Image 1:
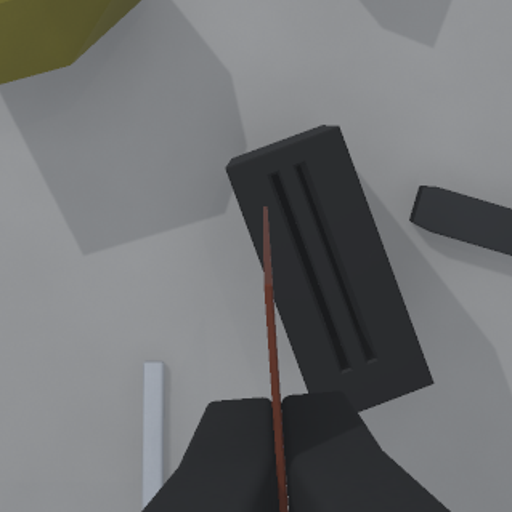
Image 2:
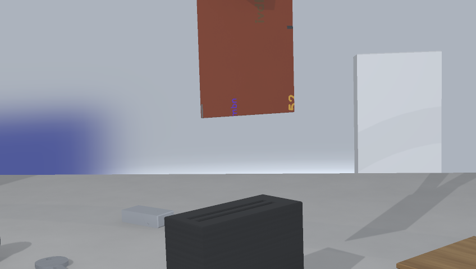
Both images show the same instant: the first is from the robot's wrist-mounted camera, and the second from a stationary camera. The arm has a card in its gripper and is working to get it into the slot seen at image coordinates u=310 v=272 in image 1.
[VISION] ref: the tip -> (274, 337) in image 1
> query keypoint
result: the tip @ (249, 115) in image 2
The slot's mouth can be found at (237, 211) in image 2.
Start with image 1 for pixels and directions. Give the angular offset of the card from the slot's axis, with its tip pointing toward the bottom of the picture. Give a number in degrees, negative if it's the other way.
0
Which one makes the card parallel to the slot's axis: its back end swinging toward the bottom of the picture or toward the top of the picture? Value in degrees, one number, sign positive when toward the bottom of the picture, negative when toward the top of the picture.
0
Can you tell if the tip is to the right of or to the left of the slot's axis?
Left
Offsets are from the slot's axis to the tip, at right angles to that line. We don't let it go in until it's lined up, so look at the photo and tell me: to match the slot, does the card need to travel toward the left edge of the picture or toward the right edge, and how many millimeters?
Toward the right edge, 10.5 mm
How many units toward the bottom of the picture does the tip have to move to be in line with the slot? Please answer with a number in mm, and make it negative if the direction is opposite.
-4.2
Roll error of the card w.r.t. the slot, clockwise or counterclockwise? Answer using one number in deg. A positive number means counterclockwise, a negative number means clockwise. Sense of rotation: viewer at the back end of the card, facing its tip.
-16
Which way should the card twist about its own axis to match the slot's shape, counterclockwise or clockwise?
Counterclockwise
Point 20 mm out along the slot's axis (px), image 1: (315, 286)
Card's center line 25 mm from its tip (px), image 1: (276, 372)
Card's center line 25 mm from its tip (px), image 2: (248, 66)
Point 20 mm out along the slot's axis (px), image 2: (236, 174)
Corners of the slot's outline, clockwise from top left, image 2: (196, 220), (271, 201), (274, 202), (199, 221)
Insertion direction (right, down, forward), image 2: [0.03, 0.99, 0.10]
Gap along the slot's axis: 52.6 mm
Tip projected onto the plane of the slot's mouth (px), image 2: (252, 214)
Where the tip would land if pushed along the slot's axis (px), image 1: (270, 288)
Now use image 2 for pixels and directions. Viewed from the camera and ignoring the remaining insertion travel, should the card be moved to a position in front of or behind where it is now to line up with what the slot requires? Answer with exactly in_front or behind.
behind
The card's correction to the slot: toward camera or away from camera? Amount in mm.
Away from camera, 8.1 mm.
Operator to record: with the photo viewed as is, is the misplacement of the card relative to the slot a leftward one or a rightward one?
Rightward
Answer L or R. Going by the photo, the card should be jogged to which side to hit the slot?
L
